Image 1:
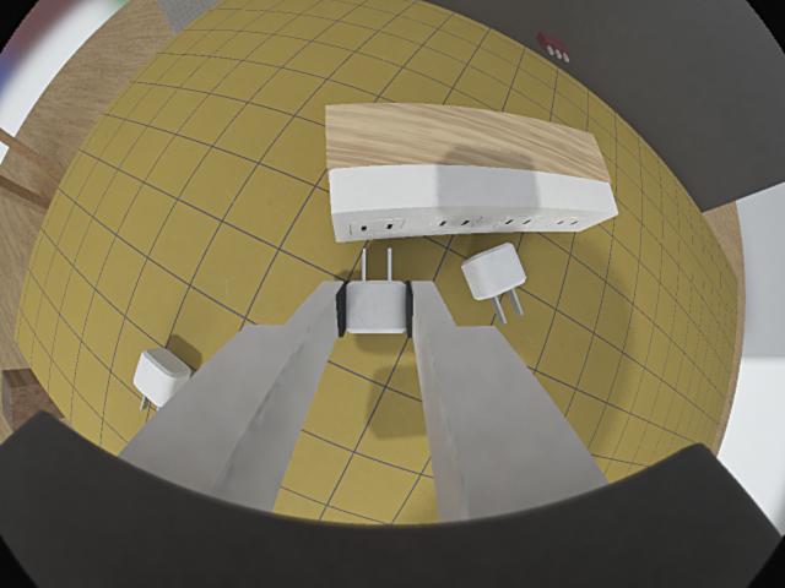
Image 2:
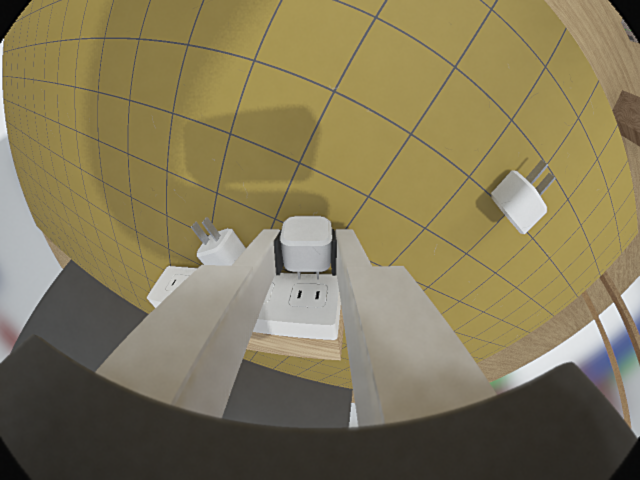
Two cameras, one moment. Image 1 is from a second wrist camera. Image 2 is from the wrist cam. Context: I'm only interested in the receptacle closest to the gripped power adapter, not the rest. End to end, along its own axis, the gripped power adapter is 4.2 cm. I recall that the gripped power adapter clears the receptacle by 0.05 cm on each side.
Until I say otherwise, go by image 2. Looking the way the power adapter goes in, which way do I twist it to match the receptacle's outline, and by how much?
Clockwise, 7.8°

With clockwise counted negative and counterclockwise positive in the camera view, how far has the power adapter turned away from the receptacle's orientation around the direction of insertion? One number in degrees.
+7.8°

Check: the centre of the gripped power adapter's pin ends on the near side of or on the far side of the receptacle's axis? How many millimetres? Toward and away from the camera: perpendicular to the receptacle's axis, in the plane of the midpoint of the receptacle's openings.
9 mm to the far side

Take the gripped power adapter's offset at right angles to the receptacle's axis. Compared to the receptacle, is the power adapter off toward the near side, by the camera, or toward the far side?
Toward the far side, 9 mm.

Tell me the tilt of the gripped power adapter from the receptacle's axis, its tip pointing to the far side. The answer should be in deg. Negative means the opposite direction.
2.5

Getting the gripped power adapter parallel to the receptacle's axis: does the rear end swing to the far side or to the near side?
far side

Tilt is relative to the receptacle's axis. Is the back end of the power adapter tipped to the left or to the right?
right

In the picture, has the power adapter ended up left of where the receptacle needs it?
No

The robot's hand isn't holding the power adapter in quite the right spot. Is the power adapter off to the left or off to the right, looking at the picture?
It's off to the right.

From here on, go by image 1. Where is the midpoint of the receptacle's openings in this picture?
(376, 227)

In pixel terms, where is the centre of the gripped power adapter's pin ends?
(377, 249)

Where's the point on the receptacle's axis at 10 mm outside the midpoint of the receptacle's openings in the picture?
(379, 247)

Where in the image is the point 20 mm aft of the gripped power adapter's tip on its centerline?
(376, 288)

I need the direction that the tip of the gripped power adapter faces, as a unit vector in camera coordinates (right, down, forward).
[0.00, -0.99, 0.11]

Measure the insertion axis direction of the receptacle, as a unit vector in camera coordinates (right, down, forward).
[-0.12, -0.99, 0.09]

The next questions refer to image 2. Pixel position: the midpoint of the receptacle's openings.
(308, 294)

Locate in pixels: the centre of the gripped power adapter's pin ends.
(308, 276)

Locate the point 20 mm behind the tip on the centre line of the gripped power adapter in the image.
(307, 255)

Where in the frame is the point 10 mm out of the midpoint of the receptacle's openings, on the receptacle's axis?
(306, 285)

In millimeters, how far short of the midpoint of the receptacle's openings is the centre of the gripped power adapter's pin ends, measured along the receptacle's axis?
9 mm

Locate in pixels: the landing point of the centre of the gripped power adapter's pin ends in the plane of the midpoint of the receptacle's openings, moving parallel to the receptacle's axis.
(310, 284)

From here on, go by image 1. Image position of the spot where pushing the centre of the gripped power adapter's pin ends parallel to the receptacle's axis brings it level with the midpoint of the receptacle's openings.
(375, 233)
